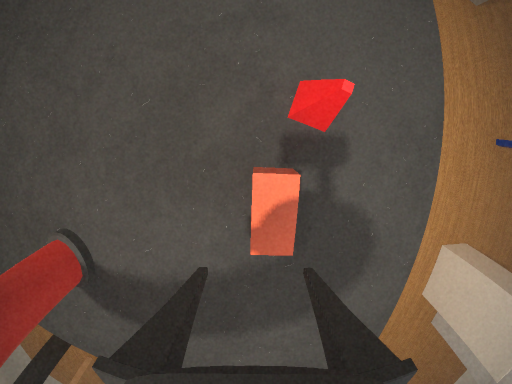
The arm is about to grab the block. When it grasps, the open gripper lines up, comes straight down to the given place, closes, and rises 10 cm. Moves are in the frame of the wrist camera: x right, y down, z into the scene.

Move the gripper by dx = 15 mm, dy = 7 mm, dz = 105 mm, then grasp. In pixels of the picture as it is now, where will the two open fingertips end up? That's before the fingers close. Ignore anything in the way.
[245, 241] and [296, 241]

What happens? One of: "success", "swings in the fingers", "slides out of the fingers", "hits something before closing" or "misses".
success
